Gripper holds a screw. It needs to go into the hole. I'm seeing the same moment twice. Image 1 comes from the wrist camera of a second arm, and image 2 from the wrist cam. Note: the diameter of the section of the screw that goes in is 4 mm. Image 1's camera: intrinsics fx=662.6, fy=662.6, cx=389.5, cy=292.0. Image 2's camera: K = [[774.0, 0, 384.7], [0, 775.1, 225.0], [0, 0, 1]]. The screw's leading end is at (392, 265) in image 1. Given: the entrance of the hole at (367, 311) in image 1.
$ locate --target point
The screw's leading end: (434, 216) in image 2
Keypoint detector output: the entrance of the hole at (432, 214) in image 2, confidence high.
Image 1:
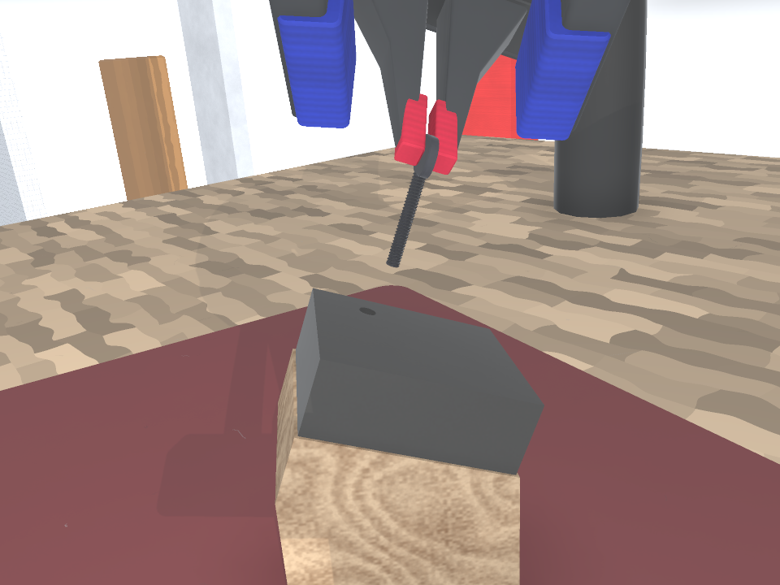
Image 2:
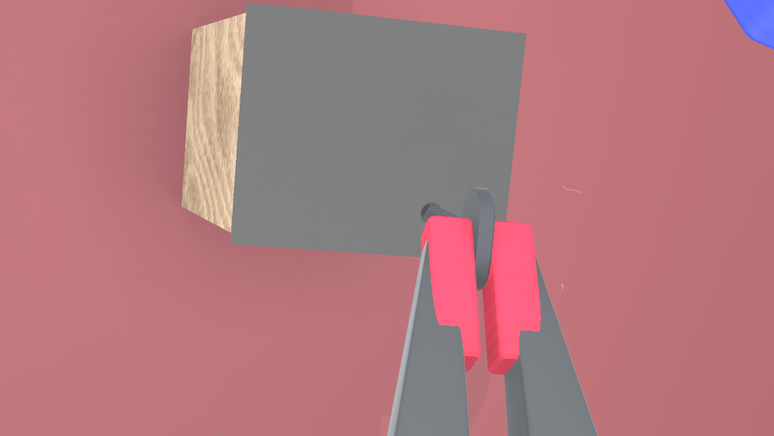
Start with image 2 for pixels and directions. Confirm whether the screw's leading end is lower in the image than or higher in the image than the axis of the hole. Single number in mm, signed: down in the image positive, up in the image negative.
-1.4
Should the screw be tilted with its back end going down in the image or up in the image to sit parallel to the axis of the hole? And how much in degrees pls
Down, 0.5°
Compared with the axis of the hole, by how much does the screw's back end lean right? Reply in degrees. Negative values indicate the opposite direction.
0.4
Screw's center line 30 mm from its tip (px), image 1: (424, 161)
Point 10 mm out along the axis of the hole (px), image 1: (377, 279)
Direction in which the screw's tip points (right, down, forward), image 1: [-0.28, 0.91, 0.30]
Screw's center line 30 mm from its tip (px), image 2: (473, 238)
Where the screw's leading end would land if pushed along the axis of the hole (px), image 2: (420, 207)
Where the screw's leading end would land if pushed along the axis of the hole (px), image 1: (377, 314)
